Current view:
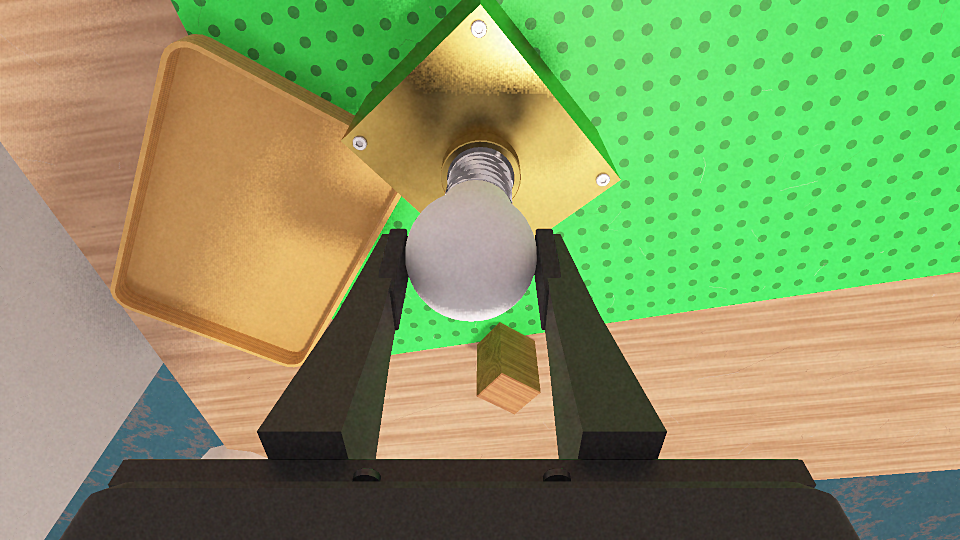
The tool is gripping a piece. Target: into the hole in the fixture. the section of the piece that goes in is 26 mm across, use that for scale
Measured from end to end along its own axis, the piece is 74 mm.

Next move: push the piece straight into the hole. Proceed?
No. Tilt the piece's rear end 3.1 degrees right, pivoting on its leading end. Then slide it straight in.
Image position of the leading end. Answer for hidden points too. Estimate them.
(480, 179)
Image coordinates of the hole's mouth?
(480, 178)
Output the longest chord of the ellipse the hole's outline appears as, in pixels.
67
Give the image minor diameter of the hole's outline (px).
61
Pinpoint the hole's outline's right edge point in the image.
(514, 179)
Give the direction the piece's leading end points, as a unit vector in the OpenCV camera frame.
[0.05, -0.59, 0.81]
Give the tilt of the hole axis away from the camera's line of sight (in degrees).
26.7
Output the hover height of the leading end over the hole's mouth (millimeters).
0.8
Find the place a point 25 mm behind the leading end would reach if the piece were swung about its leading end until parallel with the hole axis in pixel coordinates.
(480, 211)
